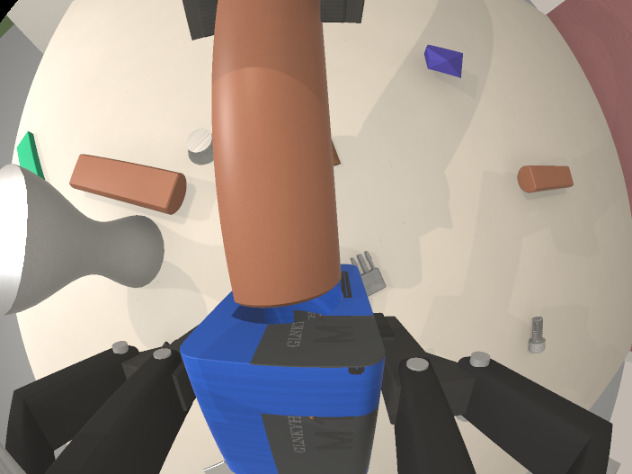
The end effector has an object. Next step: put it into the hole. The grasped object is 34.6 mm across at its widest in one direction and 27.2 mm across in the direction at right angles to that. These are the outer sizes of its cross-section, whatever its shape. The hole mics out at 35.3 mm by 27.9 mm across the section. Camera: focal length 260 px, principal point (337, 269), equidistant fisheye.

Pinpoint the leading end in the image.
(282, 283)
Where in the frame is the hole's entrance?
(281, 295)
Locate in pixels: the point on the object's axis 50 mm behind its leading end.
(265, 109)
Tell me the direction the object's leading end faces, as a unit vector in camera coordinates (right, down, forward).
[0.07, 0.95, 0.30]
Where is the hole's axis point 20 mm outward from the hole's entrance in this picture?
(277, 225)
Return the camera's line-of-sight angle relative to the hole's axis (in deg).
69 degrees
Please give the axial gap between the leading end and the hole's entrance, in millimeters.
2.7 mm
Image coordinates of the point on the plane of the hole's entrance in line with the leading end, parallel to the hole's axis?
(282, 292)
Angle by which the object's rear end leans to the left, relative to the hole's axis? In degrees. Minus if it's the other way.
4
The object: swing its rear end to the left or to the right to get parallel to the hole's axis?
Right
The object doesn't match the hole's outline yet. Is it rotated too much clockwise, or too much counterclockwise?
It's rotated too much counterclockwise.
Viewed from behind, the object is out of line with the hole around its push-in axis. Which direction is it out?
Counterclockwise
